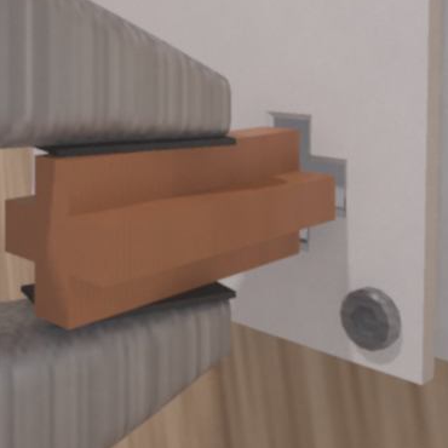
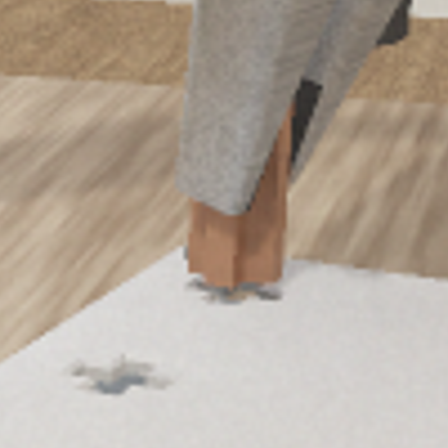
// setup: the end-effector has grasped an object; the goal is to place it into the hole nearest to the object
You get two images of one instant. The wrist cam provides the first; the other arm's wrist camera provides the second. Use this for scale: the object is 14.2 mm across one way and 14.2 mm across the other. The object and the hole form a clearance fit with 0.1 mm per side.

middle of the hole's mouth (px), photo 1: (286, 179)
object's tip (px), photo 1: (281, 188)
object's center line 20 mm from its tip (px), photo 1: (162, 215)
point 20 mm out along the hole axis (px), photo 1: (173, 196)
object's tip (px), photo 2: (235, 275)
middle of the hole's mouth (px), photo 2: (236, 288)
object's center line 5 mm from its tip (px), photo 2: (236, 244)
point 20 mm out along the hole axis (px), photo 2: (239, 165)
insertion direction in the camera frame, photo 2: [-0.03, 0.94, 0.34]
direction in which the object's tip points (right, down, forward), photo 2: [-0.06, 0.95, 0.31]
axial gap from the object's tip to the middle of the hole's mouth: 2 mm
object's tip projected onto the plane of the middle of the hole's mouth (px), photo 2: (234, 286)
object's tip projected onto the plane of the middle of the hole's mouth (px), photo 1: (291, 187)
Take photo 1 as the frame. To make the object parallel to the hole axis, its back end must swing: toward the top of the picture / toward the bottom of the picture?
up
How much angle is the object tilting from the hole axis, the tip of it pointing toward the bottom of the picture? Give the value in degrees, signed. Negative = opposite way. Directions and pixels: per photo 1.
-2
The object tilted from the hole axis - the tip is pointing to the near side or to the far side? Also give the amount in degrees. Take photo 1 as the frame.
1° to the near side
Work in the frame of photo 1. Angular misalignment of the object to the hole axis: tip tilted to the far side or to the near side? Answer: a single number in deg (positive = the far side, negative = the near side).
-1
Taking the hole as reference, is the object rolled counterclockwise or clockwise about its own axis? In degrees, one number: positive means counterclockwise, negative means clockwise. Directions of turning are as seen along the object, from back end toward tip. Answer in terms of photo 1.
0
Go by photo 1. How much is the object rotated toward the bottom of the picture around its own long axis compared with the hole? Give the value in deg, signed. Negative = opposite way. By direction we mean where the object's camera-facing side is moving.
0
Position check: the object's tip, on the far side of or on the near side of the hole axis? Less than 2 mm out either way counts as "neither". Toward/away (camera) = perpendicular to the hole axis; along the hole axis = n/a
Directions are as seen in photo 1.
neither
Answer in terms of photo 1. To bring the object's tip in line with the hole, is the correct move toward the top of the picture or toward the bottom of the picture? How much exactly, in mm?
1 mm up
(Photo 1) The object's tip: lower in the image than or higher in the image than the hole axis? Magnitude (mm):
1 mm lower
